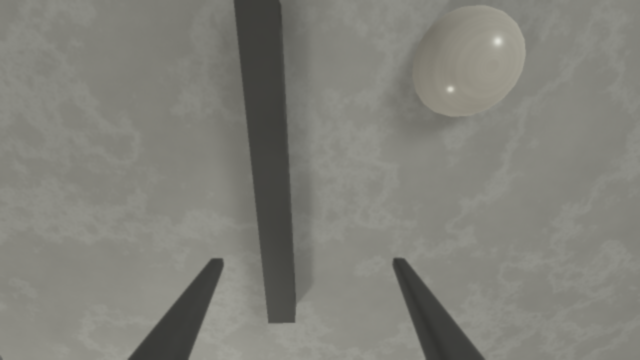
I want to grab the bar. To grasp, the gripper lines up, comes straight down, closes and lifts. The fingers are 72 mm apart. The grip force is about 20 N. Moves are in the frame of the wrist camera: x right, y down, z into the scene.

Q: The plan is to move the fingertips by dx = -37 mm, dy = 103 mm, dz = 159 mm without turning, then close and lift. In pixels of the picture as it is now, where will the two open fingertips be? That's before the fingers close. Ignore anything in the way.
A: (241, 318) and (313, 318)

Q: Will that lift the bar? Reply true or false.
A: false
